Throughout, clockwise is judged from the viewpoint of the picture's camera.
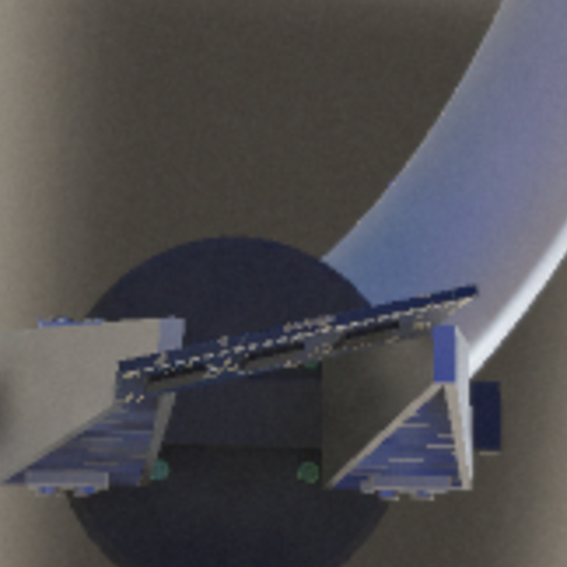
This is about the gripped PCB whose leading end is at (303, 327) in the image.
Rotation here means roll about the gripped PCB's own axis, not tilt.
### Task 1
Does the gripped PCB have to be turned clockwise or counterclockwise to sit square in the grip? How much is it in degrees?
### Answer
clockwise, 13°
